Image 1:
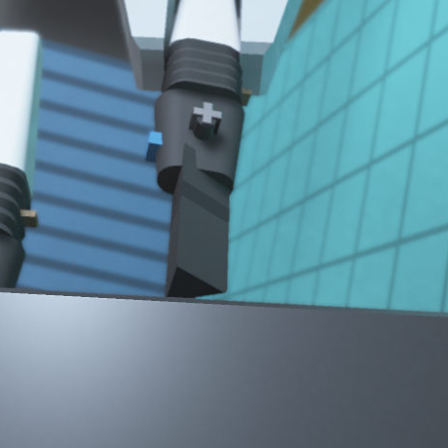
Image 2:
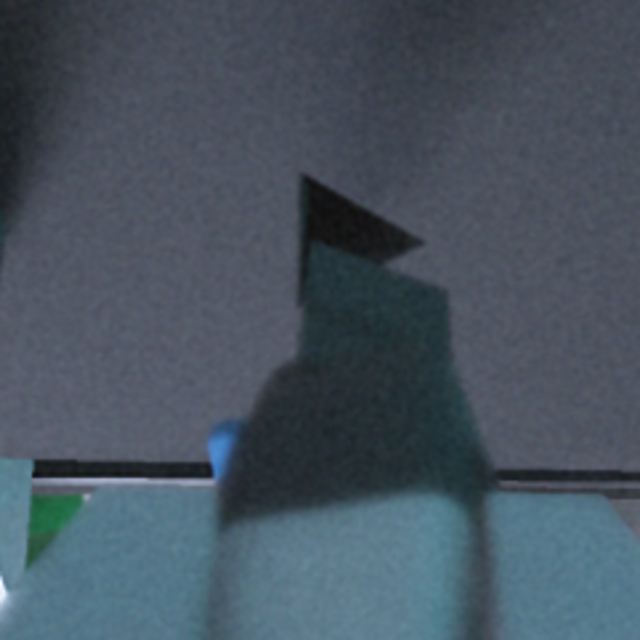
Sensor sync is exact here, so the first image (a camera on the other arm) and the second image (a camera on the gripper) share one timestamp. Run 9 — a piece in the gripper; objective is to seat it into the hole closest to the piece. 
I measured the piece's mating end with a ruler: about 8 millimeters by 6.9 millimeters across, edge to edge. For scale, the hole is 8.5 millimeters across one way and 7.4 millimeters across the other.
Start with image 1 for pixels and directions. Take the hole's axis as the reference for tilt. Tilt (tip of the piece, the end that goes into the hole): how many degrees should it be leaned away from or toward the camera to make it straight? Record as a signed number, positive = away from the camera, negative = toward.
5°

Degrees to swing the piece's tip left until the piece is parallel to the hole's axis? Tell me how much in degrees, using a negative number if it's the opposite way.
+1

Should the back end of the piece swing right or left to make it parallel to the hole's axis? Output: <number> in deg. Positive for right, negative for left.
+1

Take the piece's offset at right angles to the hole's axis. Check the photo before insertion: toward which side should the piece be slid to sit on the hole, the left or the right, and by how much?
The left, 1.5 mm

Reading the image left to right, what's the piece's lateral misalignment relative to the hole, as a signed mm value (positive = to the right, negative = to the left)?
+1.5 mm

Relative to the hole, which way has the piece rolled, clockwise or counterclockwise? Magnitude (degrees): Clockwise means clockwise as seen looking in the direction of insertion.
11 deg counterclockwise

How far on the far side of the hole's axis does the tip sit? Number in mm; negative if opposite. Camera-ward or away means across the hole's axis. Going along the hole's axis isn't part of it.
0.0
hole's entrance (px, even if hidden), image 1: [170, 358]
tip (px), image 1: [189, 287]
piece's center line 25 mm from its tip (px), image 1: [198, 135]
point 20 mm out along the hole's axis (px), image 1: [182, 211]
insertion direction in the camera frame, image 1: [-0.06, 0.84, -0.53]
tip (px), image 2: [366, 300]
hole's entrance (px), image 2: [341, 240]
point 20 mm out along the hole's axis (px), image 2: [335, 384]
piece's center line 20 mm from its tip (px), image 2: [359, 434]
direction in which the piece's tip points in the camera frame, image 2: [0.00, -0.18, 0.98]
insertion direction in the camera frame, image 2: [-0.01, -0.26, 0.97]
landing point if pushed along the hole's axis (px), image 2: [366, 239]
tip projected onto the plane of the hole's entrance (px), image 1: [184, 359]
